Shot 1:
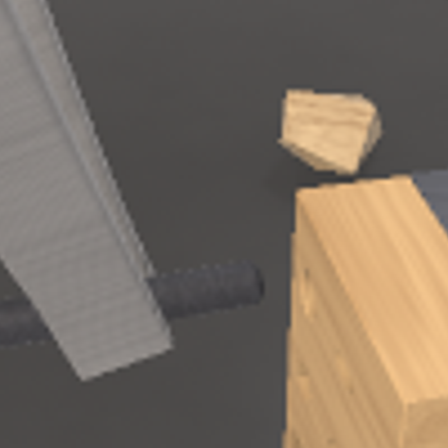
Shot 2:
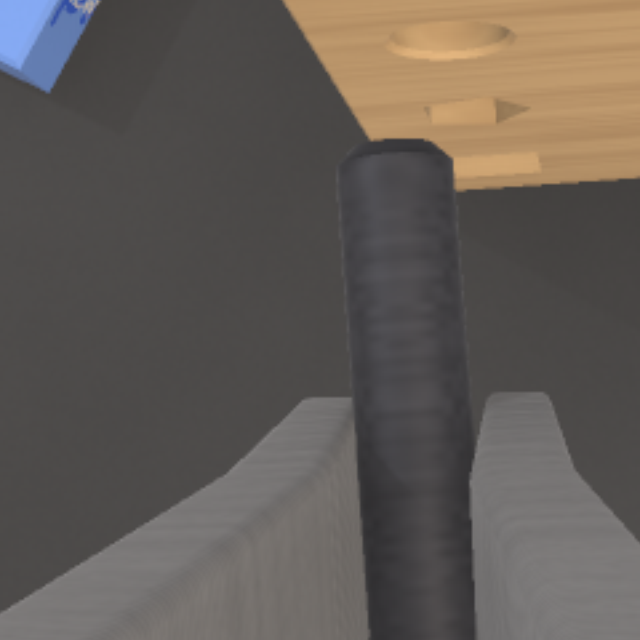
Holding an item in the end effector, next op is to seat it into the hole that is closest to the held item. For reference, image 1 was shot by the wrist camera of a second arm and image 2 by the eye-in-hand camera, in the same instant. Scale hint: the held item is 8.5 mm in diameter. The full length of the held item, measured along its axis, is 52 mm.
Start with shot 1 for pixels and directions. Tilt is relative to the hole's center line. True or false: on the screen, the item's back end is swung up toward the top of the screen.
False

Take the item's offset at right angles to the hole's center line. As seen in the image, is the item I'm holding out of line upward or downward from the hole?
upward

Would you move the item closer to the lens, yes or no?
Yes

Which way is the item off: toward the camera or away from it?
Away from the camera, 2.7 mm.

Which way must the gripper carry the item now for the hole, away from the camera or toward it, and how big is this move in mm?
Toward the camera, 2.7 mm.
